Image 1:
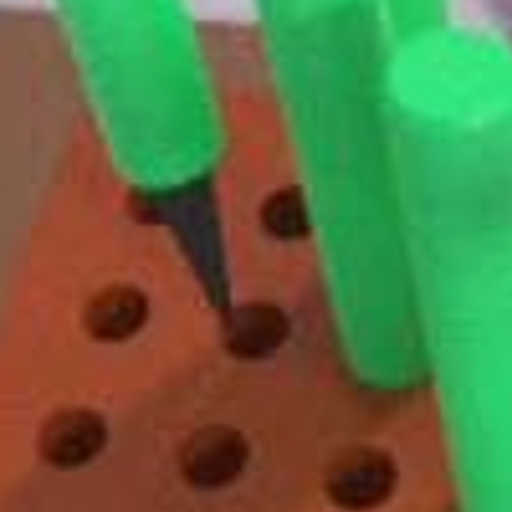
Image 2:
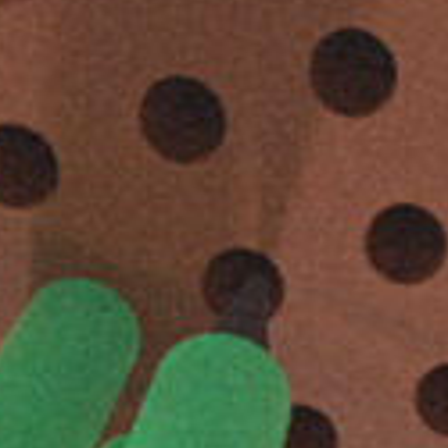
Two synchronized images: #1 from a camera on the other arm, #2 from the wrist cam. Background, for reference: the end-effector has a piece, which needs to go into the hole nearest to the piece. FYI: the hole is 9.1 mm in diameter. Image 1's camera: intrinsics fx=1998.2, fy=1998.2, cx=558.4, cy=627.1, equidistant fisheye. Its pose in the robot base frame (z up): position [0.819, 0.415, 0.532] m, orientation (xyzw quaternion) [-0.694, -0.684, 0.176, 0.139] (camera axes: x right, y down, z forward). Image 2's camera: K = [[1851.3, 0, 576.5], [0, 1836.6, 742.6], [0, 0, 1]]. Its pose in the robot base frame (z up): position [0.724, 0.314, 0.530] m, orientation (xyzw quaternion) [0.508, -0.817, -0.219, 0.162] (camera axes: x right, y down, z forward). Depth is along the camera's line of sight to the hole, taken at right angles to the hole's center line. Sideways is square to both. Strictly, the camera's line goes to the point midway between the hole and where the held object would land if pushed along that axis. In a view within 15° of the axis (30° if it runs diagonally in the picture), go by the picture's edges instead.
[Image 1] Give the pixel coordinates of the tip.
[228, 321]
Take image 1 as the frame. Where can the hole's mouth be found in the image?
[253, 330]
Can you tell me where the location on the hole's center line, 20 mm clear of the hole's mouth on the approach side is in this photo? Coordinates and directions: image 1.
[222, 233]
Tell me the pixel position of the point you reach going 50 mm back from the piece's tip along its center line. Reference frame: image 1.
[135, 47]
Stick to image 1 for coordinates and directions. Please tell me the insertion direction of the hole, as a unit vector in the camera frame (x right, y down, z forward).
[0.05, 0.43, 0.90]
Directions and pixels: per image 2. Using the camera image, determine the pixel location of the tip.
[259, 281]
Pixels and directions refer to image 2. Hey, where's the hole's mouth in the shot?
[243, 288]
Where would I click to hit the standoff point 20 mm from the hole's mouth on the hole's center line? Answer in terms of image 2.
[220, 350]
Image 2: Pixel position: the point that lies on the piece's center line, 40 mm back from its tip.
[214, 422]
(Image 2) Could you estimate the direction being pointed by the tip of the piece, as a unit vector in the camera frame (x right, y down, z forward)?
[-0.05, -0.53, 0.85]
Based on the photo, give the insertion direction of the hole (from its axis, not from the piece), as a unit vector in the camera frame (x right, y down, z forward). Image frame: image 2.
[-0.04, -0.52, 0.85]
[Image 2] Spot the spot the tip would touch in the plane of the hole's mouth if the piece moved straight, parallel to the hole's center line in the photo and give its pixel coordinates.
[261, 273]
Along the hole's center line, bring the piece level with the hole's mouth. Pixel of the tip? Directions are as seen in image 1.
[232, 334]
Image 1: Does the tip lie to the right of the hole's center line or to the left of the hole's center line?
left
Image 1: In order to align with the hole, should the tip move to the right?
yes
